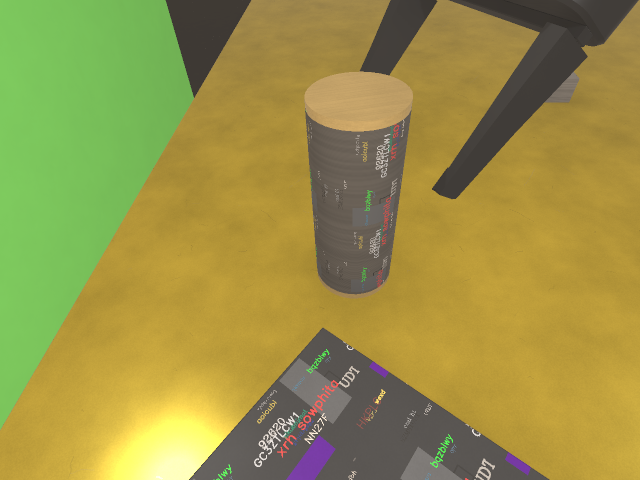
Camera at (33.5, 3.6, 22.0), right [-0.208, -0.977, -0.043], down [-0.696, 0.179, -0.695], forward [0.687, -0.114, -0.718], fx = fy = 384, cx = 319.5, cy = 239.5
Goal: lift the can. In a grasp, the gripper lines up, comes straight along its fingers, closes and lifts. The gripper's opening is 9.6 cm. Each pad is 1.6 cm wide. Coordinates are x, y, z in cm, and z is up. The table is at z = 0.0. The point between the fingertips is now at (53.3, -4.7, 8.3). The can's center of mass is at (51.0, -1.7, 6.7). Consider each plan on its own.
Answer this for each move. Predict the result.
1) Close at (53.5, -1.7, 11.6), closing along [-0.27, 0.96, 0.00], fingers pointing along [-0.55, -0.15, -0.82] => It slips out as the fingers close.
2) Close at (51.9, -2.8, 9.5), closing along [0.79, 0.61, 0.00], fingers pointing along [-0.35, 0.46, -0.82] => It's held firmly, and lifts cleanly.
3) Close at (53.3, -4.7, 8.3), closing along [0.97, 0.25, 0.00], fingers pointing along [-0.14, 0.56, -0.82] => The fingers miss it, and close on air.
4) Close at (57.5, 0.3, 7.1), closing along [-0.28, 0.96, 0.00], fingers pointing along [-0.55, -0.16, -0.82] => The fingers miss it, and close on air.
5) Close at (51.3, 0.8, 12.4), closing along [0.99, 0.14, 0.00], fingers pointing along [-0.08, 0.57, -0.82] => It's held firmly, and lifts cleanly.
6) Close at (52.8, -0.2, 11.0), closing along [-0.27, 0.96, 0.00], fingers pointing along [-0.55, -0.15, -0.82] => A finger catches its edge, and pushes it aside.
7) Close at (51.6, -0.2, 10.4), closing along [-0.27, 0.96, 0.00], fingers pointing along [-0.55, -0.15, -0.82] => It's held firmly, and lifts cleanly.
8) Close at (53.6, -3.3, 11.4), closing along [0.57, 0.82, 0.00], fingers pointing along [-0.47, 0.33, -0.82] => A finger catches its edge, and pushes it aside.
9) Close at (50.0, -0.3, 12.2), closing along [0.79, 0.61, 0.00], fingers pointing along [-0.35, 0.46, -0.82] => It's held firmly, and lifts cleanly.
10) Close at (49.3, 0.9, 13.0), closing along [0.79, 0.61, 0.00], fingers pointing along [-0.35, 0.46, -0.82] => It slips out as the fingers close.
